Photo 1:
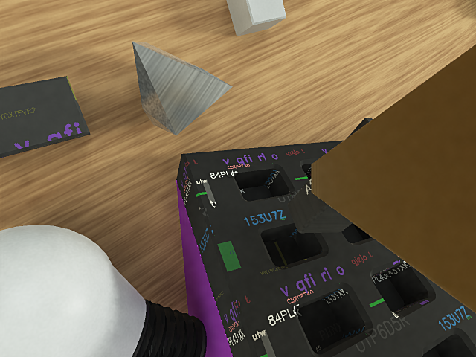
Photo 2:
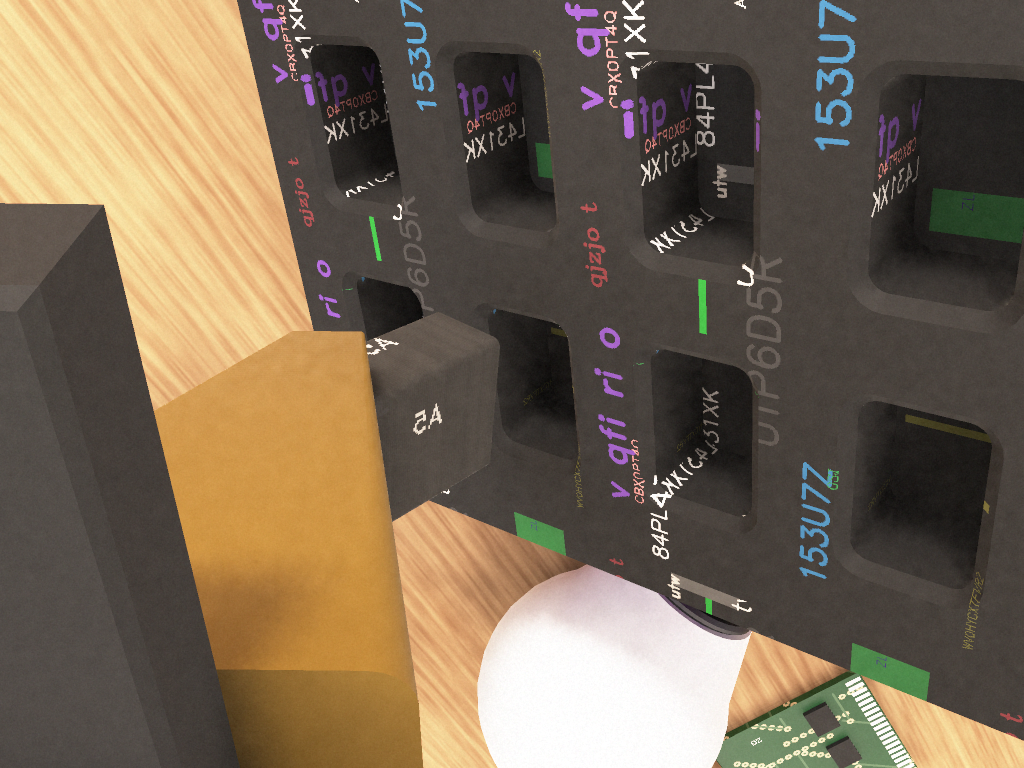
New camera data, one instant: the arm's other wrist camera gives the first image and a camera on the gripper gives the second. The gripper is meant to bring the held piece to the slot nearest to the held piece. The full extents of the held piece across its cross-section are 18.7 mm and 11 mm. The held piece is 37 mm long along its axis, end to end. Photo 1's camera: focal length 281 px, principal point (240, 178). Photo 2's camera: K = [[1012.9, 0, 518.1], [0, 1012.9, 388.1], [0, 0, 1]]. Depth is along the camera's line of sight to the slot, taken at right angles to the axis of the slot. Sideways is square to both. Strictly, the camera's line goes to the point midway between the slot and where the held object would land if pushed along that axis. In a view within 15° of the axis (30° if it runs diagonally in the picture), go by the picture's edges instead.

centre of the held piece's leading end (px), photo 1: (314, 218)
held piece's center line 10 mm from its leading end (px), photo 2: (408, 417)
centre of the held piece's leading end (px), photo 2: (463, 389)
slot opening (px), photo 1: (294, 240)
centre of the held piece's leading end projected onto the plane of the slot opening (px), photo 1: (301, 231)
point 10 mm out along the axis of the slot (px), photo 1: (307, 226)
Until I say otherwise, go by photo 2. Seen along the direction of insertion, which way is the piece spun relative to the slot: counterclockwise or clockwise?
It's spun clockwise.
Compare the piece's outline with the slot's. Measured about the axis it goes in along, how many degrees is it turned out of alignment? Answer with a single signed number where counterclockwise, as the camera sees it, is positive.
-9 degrees
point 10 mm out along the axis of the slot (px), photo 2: (479, 425)
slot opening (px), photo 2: (526, 390)
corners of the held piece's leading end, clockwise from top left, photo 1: (286, 203), (328, 205), (342, 232), (298, 233)
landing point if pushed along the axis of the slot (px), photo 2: (509, 357)
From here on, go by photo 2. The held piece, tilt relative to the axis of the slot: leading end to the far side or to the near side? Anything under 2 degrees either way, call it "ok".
far side
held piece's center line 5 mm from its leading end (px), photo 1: (323, 209)
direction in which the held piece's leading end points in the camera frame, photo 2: [0.63, -0.34, 0.70]
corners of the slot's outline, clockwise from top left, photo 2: (478, 310), (559, 330), (573, 469), (497, 443)
